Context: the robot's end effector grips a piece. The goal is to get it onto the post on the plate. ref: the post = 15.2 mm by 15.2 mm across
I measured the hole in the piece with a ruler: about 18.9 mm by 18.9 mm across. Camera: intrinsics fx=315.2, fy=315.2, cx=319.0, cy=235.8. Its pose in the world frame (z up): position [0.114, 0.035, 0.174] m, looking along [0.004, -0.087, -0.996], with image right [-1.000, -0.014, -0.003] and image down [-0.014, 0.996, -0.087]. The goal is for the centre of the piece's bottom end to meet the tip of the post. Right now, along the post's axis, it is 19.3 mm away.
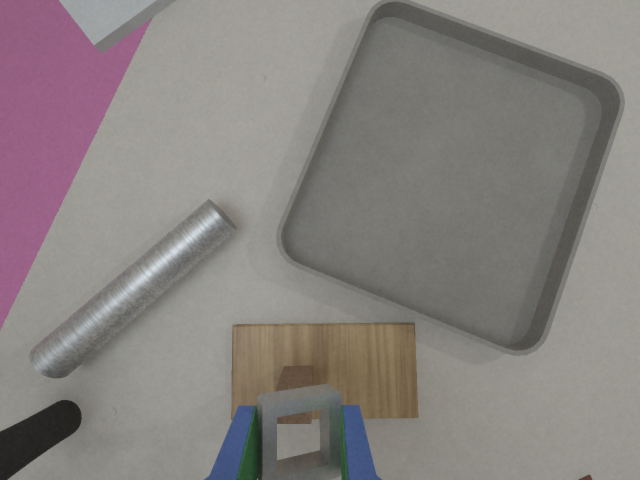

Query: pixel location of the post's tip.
(293, 405)
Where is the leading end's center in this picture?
(295, 428)
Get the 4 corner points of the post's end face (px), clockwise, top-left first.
(276, 387), (311, 387), (311, 423), (276, 424)
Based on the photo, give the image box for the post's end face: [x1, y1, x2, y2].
[276, 387, 311, 424]
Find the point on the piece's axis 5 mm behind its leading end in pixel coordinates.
(300, 435)
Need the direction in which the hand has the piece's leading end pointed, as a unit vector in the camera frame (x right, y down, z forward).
[-0.36, 0.10, 0.93]
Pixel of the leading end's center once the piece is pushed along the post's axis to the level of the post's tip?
(299, 405)
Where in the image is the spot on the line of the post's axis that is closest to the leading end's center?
(289, 428)
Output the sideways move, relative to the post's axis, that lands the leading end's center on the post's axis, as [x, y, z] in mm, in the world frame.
[2.4, 0.2, 0.0]
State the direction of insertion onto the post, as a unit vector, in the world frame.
[0.00, 0.00, -1.00]
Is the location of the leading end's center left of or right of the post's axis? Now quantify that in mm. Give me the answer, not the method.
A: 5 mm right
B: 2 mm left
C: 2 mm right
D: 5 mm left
C
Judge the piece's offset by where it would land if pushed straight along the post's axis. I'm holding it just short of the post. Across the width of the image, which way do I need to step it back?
To the left.
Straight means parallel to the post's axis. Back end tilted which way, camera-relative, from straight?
Toward the camera.
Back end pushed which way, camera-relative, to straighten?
Away from the camera.
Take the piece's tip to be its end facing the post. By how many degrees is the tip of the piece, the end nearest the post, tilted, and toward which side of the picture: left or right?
21° to the left
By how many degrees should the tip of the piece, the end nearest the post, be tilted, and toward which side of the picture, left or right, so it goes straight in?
21° to the right
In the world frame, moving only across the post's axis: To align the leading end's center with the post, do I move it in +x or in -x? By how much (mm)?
+x, 2 mm
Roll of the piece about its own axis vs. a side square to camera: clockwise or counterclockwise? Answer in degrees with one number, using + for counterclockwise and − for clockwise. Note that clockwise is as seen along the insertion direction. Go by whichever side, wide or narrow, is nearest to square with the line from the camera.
-31
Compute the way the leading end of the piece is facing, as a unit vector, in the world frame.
[0.36, 0.03, -0.93]
